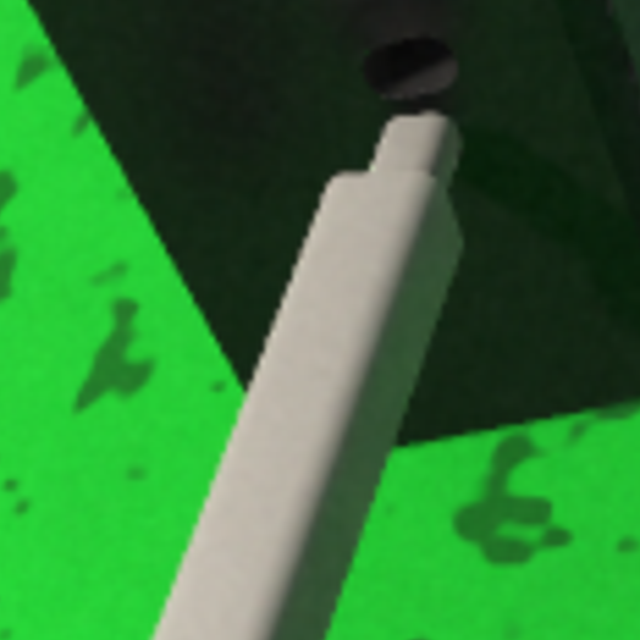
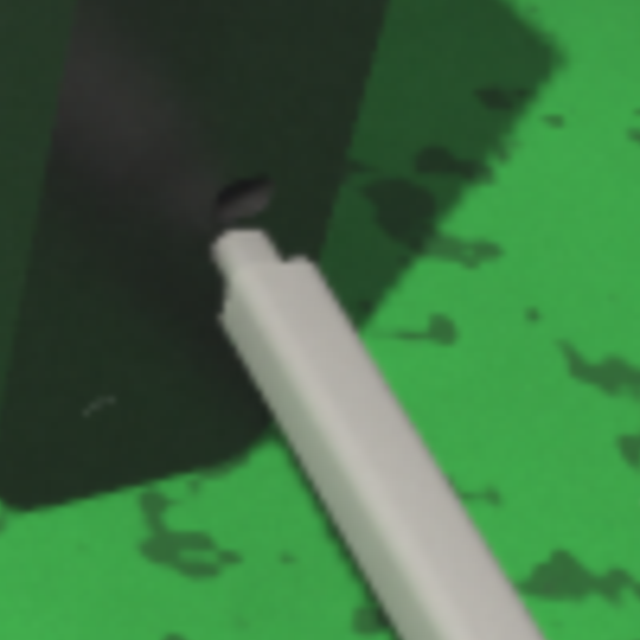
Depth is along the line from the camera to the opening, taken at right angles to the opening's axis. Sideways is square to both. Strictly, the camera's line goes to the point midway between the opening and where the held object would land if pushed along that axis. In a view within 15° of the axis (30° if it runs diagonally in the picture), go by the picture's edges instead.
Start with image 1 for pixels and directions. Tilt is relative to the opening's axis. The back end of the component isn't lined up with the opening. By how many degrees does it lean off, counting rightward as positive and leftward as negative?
-13°
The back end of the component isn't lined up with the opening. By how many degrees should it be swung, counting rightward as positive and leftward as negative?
+13°
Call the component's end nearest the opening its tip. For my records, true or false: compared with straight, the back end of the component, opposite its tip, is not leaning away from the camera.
True
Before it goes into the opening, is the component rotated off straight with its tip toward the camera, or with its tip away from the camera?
It's rotated with its tip away from the camera.
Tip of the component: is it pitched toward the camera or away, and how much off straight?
Away, 2°
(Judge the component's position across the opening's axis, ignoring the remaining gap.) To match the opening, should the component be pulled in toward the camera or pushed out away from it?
Pulled in
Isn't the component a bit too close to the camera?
No
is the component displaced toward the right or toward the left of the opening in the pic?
toward the right
